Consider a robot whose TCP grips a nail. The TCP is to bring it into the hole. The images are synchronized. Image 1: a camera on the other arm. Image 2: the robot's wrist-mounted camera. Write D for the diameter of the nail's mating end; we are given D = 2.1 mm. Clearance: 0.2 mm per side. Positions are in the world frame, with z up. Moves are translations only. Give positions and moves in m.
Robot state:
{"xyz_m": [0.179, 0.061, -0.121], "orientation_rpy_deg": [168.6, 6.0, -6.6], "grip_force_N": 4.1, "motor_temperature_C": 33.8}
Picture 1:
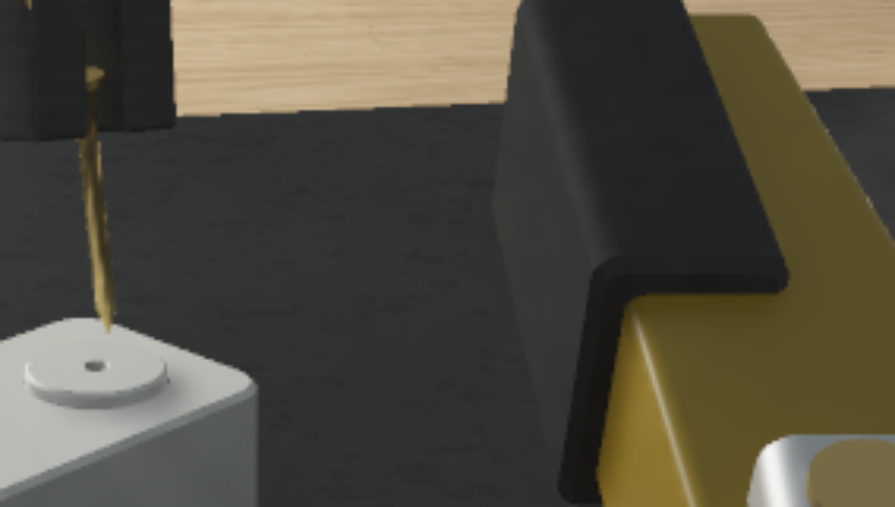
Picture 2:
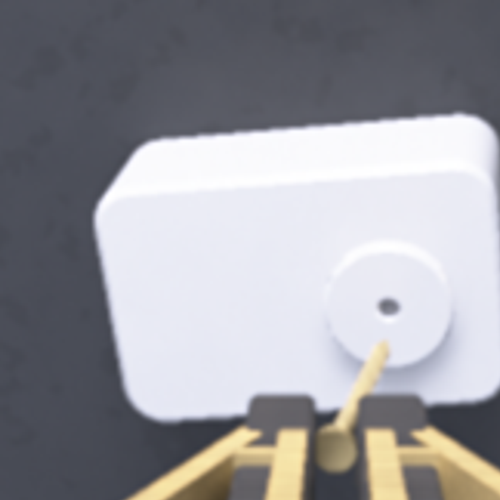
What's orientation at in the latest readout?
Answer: [168.6, 6.0, -6.6]
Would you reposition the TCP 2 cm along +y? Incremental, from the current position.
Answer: [0.000, 0.020, 0.000]
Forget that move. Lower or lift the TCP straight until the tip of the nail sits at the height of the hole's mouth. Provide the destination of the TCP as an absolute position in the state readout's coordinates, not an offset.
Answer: [0.179, 0.061, -0.125]
